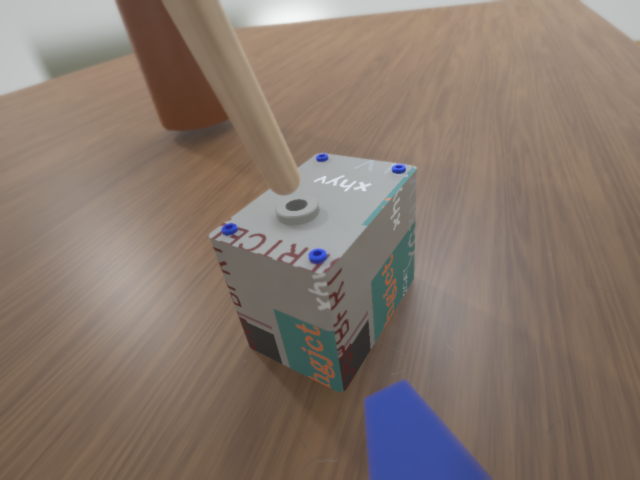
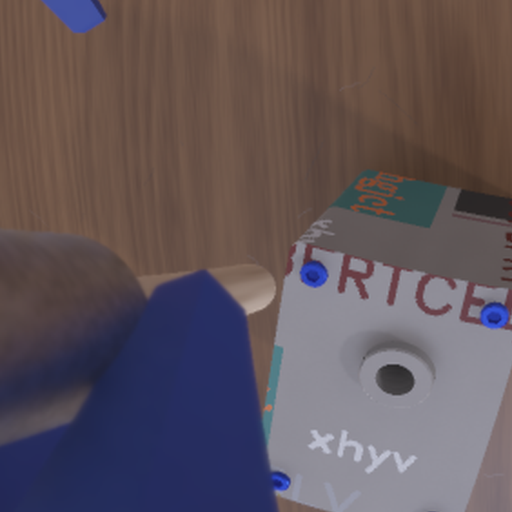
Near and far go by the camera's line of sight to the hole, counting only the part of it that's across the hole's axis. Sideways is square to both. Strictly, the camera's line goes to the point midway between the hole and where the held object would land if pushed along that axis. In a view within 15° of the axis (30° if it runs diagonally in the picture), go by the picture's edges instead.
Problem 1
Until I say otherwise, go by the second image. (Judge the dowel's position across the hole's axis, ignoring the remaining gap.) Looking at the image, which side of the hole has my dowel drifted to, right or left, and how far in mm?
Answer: Left, 27.0 mm
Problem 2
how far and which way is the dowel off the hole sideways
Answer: 27.0 mm left
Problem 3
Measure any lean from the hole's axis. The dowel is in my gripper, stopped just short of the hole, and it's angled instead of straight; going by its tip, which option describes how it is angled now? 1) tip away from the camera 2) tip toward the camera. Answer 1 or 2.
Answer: 1
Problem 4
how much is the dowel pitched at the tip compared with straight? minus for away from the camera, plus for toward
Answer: -18°
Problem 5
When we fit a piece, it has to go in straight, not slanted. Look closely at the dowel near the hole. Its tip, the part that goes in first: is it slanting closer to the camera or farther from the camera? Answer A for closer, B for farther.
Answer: B
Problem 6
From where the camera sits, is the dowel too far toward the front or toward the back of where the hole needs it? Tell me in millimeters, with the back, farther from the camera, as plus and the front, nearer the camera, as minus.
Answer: -18.4 mm
